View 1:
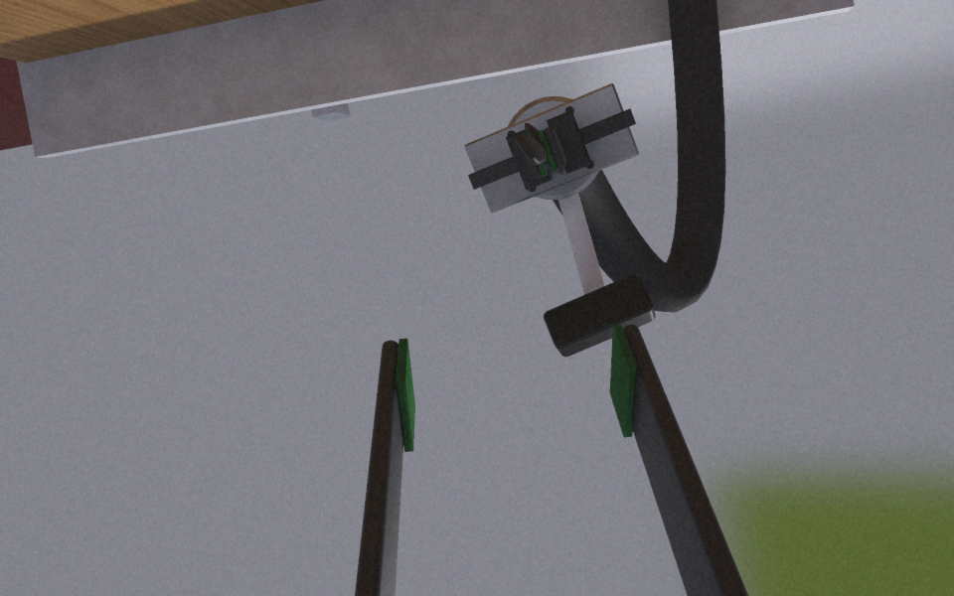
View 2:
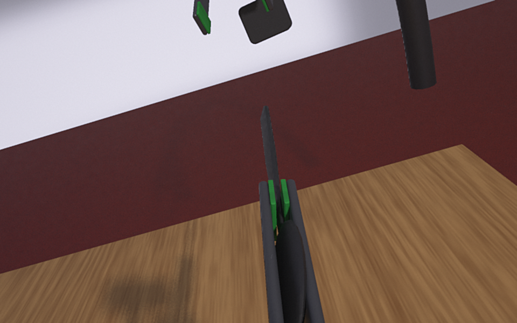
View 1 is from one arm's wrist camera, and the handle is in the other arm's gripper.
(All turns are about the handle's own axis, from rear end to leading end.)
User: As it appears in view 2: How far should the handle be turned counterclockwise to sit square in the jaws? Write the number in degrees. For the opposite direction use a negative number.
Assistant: 15
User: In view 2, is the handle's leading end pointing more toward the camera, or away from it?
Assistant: away
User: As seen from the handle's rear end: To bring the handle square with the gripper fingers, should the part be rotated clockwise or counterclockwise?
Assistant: counterclockwise
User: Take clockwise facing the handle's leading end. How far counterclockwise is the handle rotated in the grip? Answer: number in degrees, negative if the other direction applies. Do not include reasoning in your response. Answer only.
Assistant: 15
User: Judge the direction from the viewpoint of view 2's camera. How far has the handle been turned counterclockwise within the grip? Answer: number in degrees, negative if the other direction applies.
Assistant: -15
